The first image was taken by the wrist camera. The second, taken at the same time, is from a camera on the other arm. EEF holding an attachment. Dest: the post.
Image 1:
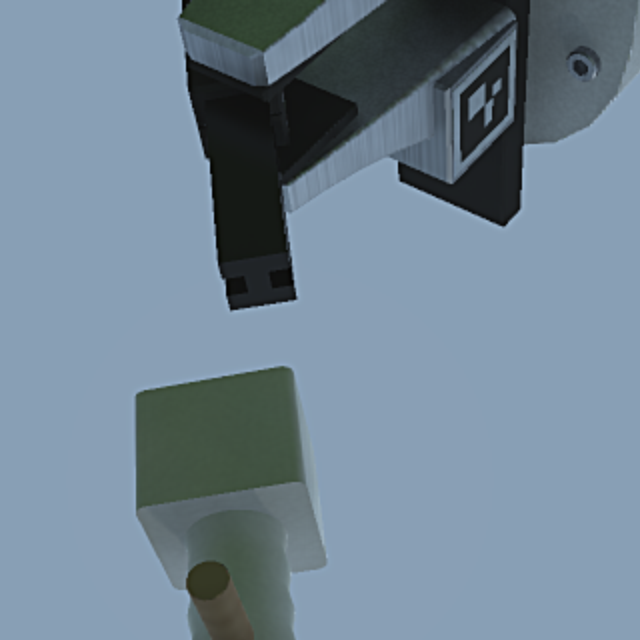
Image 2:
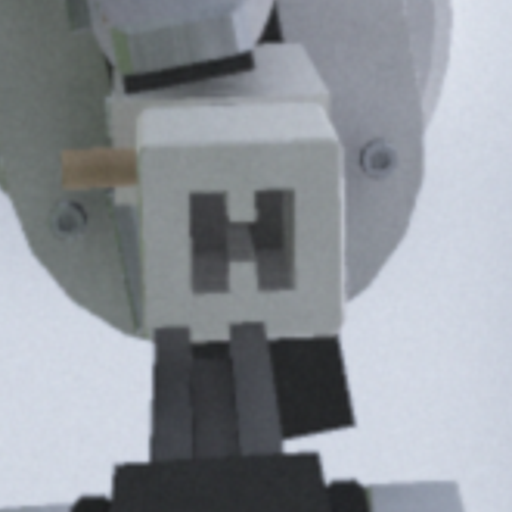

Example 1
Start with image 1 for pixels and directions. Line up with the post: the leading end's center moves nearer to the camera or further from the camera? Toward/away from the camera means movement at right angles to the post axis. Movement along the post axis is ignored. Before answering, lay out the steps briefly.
Image 1: leading end at (228,425), post at (258,282)
Image 2: leading end at (242,241), post at (212,376)
Let g be the gap along the axis, d the offset away from image 1's camera, and s the offset to the right in image 1
s ≈ -4.6 mm
In image 1 it looks 14.3 mm out along the axis: 0.72 g + 0.69 d + 0.02 s = 14.3
In image 2 it looks 3.0 mm across the axis (right is positive): 0.99 d + 0.11 s = 3.0
Solving: g = 16.6 mm, d = 3.5 mm
Answer: nearer
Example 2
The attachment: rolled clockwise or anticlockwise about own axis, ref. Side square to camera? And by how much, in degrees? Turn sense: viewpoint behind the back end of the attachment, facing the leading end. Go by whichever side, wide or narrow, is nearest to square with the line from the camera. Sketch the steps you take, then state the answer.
Across its leading end, its midline runs from (153,437) to (304,412)
Square to the camera, that would run from (150,430) to (305,419)
So it's rolled about 9° anticlockwise
Answer: anticlockwise, 9°
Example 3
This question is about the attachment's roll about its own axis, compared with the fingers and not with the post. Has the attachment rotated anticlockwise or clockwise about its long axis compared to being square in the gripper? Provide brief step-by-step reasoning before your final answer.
Across its leading end, its midline runs from (153,437) to (304,412)
Square in the fingers, that would run from (150,430) to (305,419)
So it's rolled about 10° anticlockwise
Answer: anticlockwise
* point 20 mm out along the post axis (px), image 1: (273,427)
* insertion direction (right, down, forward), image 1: [-0.09, -0.83, 0.55]
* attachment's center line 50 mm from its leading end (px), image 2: (215,115)
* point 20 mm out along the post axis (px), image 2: (207,292)
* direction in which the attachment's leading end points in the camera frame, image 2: [0.07, 0.19, -0.98]
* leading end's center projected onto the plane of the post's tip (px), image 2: (251,305)
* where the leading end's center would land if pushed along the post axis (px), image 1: (218,307)
